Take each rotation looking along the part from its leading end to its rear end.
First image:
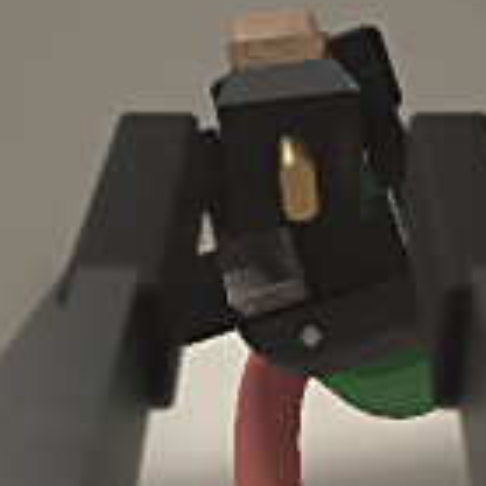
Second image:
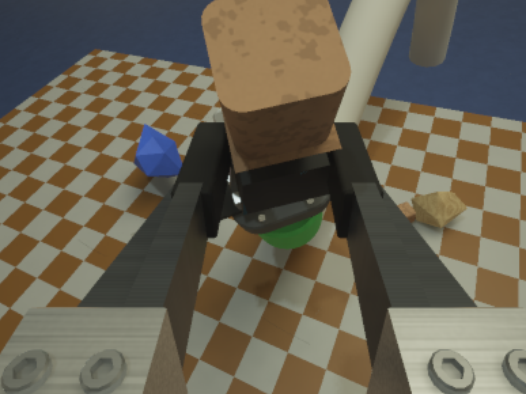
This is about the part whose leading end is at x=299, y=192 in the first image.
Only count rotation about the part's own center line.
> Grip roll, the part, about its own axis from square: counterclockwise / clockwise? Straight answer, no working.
clockwise

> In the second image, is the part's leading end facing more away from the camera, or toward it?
away

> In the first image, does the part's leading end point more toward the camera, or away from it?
toward
